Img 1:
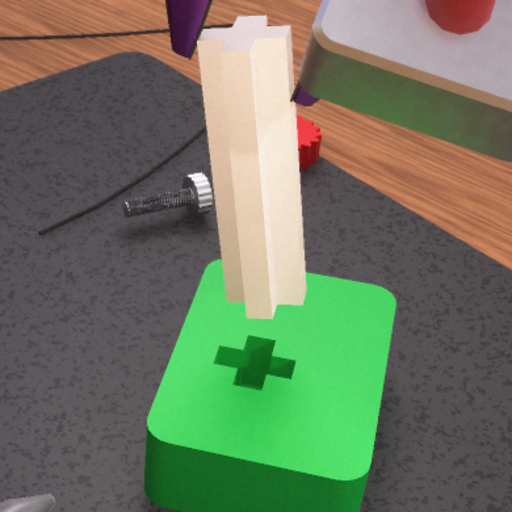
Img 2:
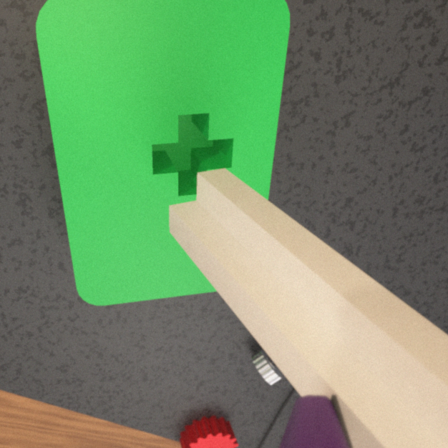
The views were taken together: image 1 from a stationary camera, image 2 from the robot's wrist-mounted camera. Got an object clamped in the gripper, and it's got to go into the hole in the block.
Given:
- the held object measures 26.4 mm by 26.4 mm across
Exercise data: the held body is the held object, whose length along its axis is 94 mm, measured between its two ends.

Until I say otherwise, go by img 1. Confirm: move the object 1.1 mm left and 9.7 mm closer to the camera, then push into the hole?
Not yet. Tilt the object's rear end 10 degrees right and 2 degrees closer to the camera, pivoting on its tip. Then make that move, and slide it straight in.
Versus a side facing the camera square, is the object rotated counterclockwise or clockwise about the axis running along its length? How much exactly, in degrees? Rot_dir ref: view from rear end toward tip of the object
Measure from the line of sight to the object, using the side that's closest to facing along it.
13 degrees clockwise
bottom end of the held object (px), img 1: (266, 296)
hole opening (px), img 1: (254, 362)
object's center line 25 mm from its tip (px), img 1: (261, 234)
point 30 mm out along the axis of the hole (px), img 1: (263, 295)
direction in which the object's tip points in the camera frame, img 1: [0.15, 0.79, 0.60]
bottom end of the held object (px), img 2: (209, 211)
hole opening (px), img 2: (193, 156)
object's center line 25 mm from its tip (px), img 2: (250, 251)
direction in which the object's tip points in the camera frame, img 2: [-0.36, -0.53, 0.77]
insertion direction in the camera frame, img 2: [-0.18, -0.55, 0.82]
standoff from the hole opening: 22.1 mm
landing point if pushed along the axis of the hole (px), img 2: (192, 184)
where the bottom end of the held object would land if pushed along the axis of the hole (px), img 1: (260, 344)
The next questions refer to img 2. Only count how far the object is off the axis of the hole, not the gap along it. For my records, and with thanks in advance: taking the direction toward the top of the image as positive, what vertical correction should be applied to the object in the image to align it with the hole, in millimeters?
+9.8 mm
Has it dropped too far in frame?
Yes
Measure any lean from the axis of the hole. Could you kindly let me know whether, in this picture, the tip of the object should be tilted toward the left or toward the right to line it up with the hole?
The tip should be tilted toward the right.
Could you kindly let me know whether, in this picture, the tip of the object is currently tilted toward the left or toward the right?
The tip is tilted toward the left.
